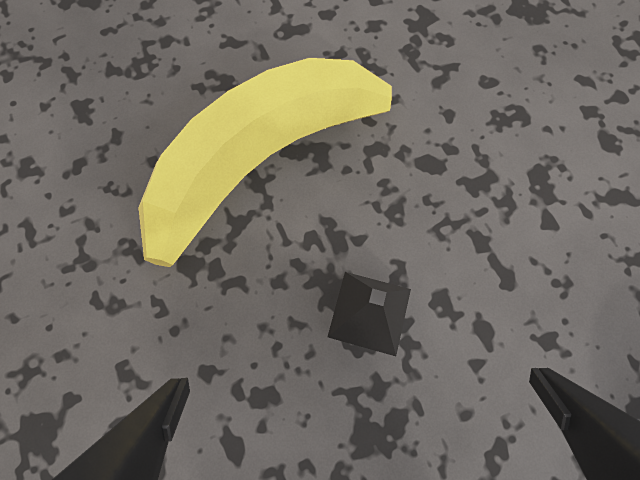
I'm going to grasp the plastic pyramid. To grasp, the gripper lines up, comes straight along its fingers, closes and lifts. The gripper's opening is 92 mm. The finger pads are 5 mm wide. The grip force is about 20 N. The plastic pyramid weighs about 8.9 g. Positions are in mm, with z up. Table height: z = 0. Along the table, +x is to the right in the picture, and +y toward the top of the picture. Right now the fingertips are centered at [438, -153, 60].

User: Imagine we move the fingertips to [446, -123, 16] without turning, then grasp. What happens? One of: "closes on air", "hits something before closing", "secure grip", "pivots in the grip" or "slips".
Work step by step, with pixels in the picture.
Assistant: Open fingertips: [248, 305] and [489, 298]
Their height above the table: 16 mm
Way in: clear.
The fingers overlap it by 12 mm from their tips.
Width at the pads: 17 mm
Once gripped, the pads press on it about 25° from head-on.
Weight: about 8.9 g
Center of mass: [371, 308]
The pads can hold that.
Answer: secure grip

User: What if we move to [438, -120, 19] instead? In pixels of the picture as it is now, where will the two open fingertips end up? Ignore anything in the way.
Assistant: [226, 297] and [471, 290]

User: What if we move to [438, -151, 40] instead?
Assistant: [207, 379] and [501, 371]

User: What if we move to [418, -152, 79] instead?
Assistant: [82, 375] and [475, 364]

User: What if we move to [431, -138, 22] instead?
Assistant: [200, 344] and [458, 336]

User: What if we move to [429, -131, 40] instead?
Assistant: [183, 315] and [465, 307]

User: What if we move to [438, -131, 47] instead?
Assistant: [207, 313] and [501, 304]
